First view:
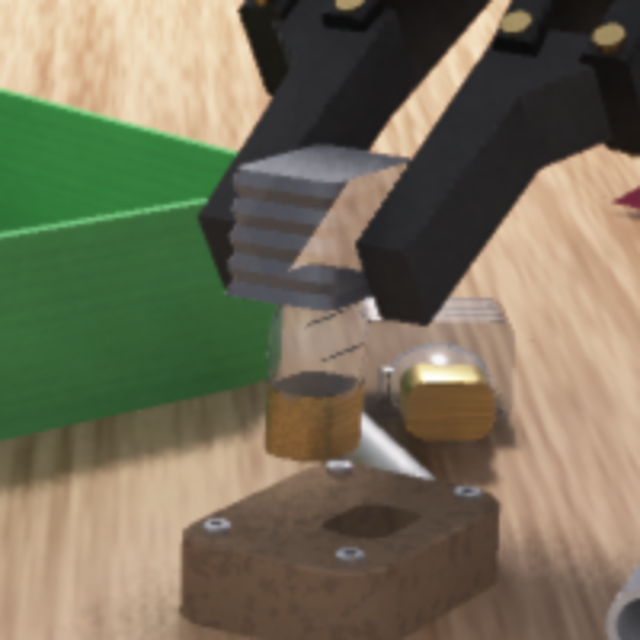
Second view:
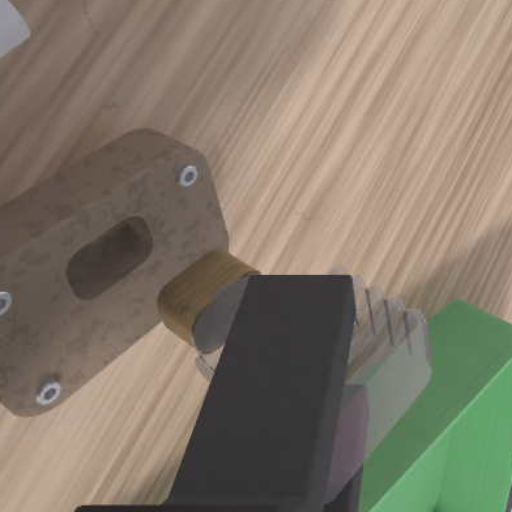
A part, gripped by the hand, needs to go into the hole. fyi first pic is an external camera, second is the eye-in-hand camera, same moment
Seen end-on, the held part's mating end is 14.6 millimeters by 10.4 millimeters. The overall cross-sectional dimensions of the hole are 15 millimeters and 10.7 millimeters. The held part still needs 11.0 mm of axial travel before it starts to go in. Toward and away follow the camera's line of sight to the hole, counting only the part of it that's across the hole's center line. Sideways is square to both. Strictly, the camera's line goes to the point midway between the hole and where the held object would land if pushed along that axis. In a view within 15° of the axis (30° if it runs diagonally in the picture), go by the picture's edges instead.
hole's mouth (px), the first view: [371, 521]
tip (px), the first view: [312, 449]
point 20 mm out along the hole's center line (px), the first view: [376, 386]
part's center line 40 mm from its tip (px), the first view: [327, 171]
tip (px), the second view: [194, 287]
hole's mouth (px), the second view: [111, 257]
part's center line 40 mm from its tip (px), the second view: [371, 405]
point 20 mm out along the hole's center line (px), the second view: [192, 307]
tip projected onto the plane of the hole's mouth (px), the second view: [153, 261]
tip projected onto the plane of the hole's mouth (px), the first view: [309, 523]

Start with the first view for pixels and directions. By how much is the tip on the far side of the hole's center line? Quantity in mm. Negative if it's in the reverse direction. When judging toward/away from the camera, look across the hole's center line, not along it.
-2.1

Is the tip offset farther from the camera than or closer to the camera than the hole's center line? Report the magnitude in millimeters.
closer, 2.1 mm

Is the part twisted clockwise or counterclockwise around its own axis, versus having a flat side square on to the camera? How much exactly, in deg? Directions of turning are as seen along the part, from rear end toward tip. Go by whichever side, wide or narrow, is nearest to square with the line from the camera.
clockwise, 28 deg

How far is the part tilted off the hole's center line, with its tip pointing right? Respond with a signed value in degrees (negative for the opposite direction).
-1

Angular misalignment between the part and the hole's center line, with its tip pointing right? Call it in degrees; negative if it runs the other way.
-1

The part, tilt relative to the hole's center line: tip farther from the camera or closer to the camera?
closer

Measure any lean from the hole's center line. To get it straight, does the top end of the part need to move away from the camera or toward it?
Toward

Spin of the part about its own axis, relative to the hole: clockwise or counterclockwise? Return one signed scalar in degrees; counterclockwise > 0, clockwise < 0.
2

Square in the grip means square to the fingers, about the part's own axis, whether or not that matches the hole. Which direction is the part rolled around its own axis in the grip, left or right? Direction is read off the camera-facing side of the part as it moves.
right

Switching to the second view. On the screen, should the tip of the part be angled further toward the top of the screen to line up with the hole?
No

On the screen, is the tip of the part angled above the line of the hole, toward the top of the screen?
Yes
